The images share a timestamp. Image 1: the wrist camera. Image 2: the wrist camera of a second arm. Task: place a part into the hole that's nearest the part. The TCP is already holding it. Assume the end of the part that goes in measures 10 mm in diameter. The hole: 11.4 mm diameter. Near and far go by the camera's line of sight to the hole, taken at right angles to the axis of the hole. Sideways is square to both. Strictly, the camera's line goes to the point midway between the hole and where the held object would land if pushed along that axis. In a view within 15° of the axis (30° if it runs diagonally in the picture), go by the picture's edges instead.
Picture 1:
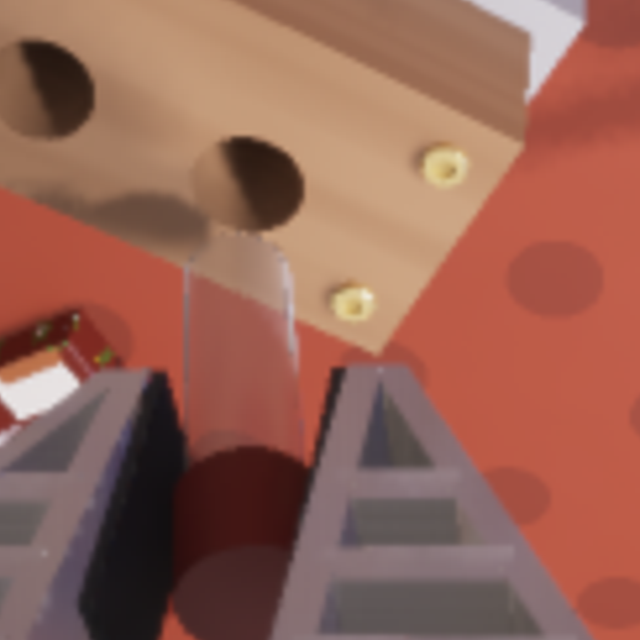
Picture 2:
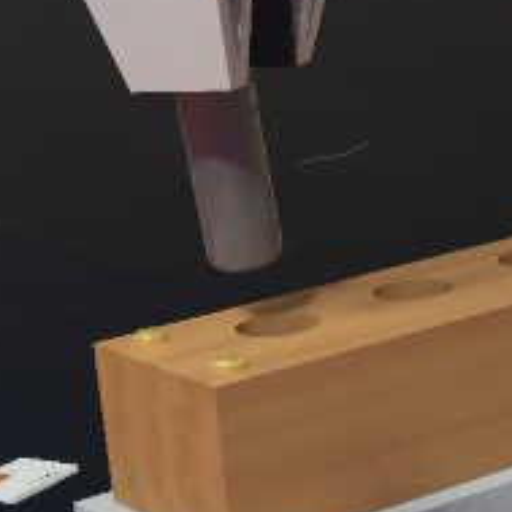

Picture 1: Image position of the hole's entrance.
(247, 185)
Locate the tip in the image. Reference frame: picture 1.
(236, 271)
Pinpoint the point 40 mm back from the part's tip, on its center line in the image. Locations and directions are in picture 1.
(252, 585)
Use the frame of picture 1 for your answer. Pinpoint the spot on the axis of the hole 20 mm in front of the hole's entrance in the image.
(208, 314)
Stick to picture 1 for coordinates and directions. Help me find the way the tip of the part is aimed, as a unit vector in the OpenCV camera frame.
[-0.19, -0.70, 0.69]
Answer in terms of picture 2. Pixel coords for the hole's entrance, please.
(277, 325)
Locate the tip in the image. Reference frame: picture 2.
(246, 257)
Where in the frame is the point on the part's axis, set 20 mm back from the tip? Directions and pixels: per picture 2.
(218, 115)
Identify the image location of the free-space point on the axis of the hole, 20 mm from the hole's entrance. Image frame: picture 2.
(262, 176)
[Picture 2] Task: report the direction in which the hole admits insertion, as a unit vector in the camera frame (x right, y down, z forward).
[0.09, 0.95, 0.30]
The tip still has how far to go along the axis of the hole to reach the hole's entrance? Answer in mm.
9.3 mm
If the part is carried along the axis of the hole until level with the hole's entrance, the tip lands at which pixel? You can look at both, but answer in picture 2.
(253, 324)
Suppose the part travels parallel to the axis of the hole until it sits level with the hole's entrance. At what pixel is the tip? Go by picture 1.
(253, 214)
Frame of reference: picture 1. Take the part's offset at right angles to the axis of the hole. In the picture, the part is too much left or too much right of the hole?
Too much right
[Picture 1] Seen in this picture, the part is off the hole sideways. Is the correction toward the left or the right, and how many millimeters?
Toward the left, 1.4 mm
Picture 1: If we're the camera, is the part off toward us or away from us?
away from us
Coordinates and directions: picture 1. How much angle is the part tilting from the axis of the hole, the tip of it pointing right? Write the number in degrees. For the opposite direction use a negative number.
-11
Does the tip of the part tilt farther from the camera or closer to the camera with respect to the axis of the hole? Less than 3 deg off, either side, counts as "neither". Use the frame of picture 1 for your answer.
farther
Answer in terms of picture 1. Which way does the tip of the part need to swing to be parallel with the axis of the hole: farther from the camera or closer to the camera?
closer
